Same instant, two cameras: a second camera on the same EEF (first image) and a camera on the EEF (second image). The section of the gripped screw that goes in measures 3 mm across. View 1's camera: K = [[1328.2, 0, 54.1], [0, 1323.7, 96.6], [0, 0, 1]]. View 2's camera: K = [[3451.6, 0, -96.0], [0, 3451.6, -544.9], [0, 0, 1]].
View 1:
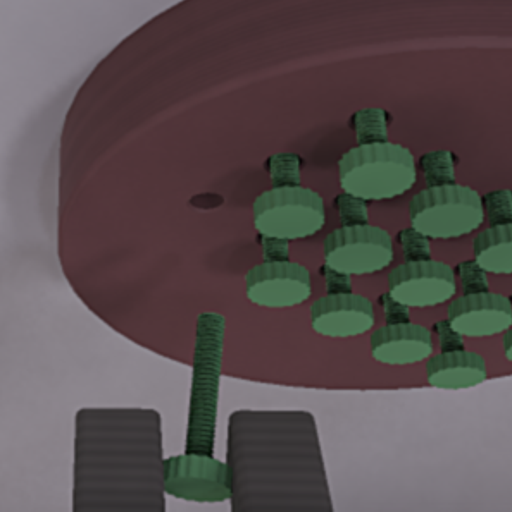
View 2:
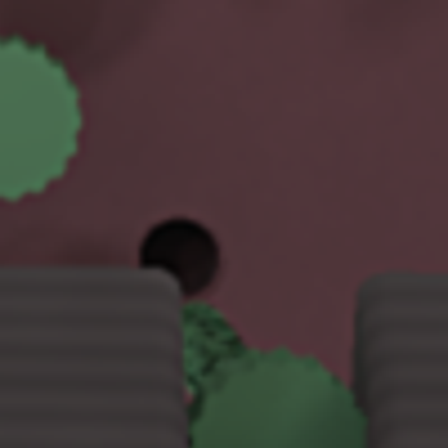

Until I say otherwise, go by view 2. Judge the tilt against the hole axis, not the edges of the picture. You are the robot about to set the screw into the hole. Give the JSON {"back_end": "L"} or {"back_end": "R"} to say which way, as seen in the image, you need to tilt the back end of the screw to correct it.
{"back_end": "L"}

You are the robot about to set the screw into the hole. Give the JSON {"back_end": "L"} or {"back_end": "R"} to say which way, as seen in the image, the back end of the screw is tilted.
{"back_end": "R"}
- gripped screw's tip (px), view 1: (211, 318)
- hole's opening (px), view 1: (206, 203)
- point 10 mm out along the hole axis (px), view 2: (189, 310)
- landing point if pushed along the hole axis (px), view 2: (181, 261)
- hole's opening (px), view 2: (179, 259)
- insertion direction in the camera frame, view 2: [0.04, 0.01, 1.00]
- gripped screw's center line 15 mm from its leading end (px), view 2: (261, 430)
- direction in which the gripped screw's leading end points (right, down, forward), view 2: [-0.09, 0.01, 1.00]
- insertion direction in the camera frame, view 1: [0.03, -0.82, 0.58]
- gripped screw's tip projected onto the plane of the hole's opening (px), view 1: (206, 202)
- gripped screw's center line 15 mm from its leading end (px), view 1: (199, 453)
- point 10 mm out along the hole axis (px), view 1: (210, 282)
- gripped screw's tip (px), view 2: (195, 335)
